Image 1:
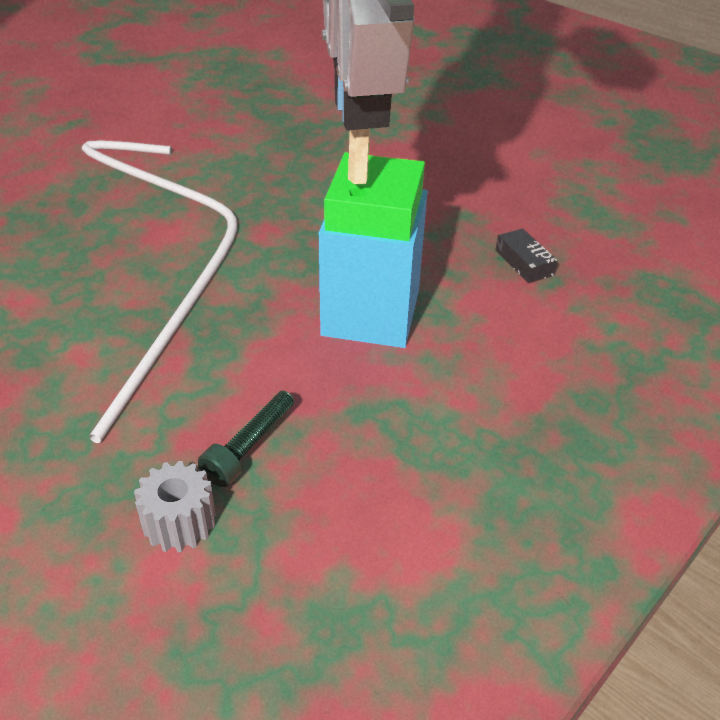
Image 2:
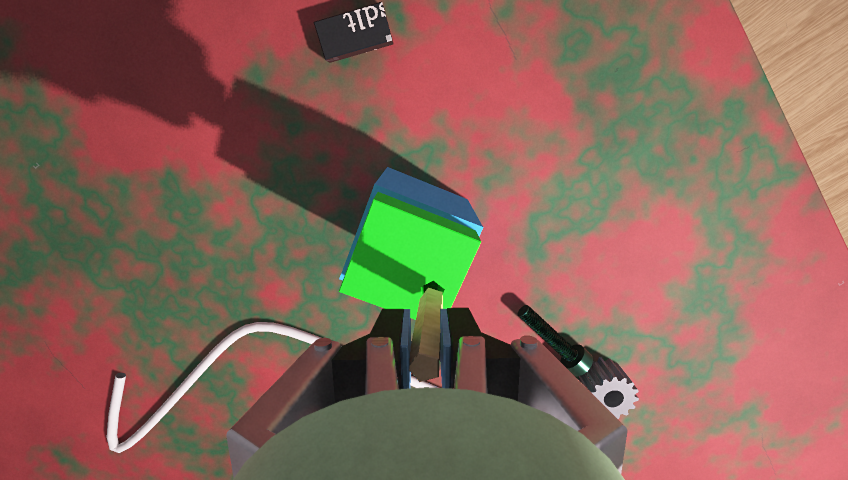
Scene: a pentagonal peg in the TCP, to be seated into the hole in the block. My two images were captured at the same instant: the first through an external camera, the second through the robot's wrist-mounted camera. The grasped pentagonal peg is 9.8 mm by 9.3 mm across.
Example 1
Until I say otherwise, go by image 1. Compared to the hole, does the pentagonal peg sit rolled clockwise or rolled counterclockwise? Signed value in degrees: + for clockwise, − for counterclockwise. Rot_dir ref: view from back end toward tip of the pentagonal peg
-23
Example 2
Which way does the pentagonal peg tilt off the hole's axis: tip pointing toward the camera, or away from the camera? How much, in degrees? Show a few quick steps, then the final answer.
Tip at [358, 180]
20 mm back along its center line: [360, 142]
If it were straight, that would be at [359, 143]
The difference has a component of 1.4 px away from the camera
At about 1.03 px/mm, that's 1.4 / 1.03 = 1.4 mm
Its back end leans asin(1.4 / 20) = 4° that way, so its tip points toward the camera
=> 4° toward
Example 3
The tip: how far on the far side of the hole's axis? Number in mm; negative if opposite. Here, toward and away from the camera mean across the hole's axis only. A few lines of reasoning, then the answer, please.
Image 1: tip at [358, 180], hole at [358, 191]
Image 2: tip at [432, 298], hole at [432, 292]
Let g be the gap along the axis, d the offset away from image 1's camera, and s the offset to the right in image 1
s ≈ -0.1 mm
In image 1 it looks 5.4 mm out along the axis: 0.85 g + 0.52 d = 5.4
In image 2 it looks -0.1 mm across the axis (right is positive): -0.97 d + 0.25 s = -0.1
Solving: g = 6.3 mm, d = 0.1 mm
=> 0.1
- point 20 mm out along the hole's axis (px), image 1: [359, 155]
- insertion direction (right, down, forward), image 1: [-0.02, 0.73, 0.68]
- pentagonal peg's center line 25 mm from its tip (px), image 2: [429, 325]
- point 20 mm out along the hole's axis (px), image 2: [433, 313]
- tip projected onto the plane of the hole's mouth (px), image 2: [431, 292]
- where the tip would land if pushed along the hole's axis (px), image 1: [358, 191]
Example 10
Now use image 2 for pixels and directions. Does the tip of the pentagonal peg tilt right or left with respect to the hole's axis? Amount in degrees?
4° right
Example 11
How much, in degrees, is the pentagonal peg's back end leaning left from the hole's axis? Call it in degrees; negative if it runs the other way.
4
